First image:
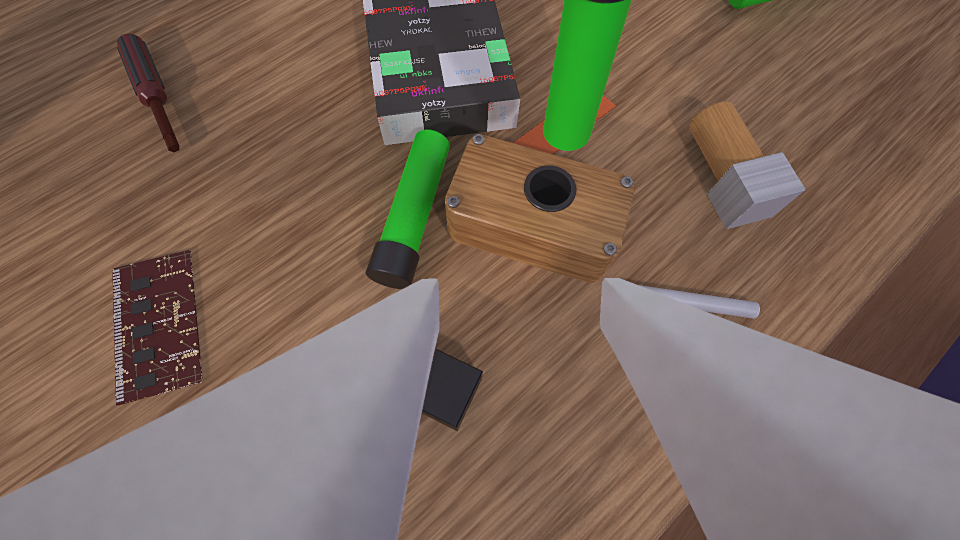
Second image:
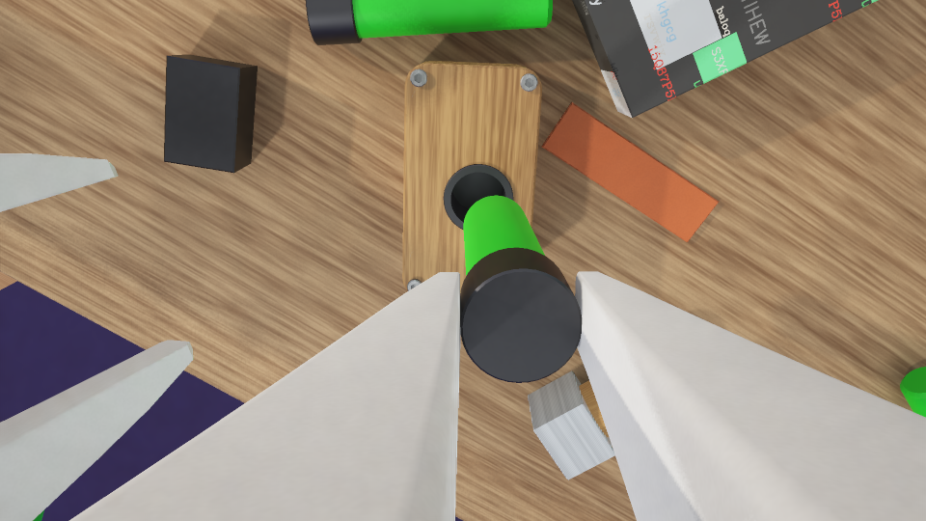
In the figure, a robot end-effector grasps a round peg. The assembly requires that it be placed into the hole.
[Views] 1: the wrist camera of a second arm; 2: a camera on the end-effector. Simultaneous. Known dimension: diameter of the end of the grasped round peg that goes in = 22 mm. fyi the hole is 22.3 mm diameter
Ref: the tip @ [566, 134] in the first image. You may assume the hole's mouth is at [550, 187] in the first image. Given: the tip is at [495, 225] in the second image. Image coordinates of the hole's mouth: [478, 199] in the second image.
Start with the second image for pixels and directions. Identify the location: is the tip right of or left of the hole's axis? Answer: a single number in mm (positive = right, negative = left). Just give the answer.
5.1

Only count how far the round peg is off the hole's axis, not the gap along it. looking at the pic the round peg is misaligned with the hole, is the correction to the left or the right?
to the left

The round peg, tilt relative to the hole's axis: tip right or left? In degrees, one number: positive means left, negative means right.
1

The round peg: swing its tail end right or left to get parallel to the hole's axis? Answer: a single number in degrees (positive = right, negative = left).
-1

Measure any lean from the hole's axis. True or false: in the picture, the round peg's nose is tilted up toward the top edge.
False

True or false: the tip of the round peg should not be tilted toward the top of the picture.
False

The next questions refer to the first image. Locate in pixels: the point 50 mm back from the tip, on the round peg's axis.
[586, 46]

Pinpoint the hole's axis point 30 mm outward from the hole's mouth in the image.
[560, 154]

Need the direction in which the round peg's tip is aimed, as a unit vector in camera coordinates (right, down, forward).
[0.01, 0.40, 0.92]

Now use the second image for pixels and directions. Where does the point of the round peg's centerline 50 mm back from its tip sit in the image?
[505, 266]

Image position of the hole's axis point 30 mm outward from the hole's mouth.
[479, 218]

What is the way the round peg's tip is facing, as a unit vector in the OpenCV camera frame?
[-0.01, -0.27, 0.96]

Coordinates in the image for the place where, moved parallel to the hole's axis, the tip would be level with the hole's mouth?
[491, 200]

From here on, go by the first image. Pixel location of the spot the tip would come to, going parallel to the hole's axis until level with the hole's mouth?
[552, 179]
